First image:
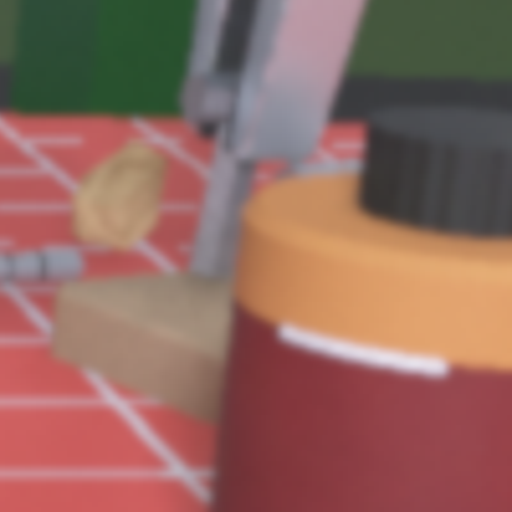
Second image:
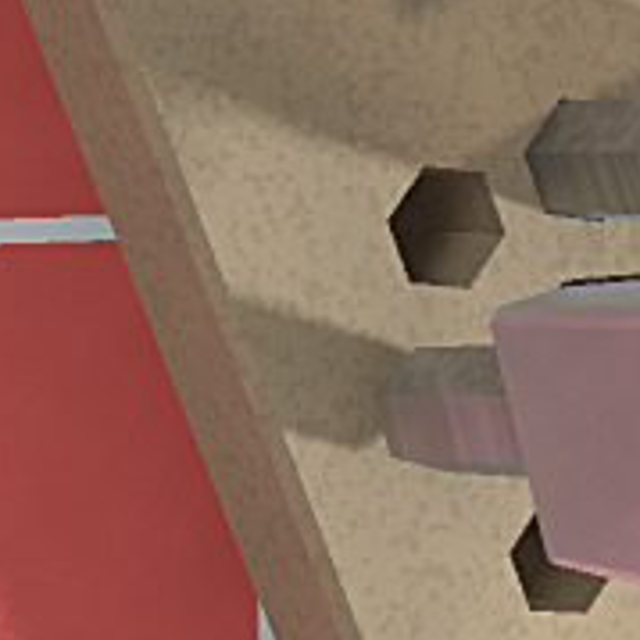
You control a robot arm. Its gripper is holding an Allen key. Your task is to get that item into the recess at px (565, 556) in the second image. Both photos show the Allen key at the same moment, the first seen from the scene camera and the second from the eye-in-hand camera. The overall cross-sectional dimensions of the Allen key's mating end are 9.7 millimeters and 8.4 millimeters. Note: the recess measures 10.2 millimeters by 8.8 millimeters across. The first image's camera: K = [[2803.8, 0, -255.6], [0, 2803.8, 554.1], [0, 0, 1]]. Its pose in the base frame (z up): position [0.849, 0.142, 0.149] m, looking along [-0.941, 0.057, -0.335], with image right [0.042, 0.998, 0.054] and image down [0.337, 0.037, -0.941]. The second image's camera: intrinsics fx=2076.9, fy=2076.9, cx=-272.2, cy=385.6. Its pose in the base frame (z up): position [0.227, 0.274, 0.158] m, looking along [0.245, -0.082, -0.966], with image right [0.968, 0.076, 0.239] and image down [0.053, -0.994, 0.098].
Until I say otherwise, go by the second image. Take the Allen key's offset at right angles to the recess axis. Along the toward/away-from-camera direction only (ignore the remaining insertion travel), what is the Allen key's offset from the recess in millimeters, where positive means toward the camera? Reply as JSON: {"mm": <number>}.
{"mm": 16.3}
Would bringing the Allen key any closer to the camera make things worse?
Yes
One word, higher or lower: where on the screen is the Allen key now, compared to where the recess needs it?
higher
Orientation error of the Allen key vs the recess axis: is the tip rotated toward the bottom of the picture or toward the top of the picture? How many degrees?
down, 5.8°
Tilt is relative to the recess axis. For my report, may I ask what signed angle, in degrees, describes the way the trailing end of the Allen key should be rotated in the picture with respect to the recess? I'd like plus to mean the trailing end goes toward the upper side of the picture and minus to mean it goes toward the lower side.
-5.8°
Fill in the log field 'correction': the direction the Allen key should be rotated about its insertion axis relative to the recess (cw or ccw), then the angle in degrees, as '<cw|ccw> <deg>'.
ccw 9.4
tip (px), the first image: [210, 274]
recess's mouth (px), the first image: [168, 299]
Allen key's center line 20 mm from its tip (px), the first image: [231, 175]
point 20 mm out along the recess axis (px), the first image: [179, 197]
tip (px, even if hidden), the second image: [425, 409]
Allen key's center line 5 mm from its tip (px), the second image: [466, 410]
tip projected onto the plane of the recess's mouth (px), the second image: [411, 407]
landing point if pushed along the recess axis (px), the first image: [209, 283]
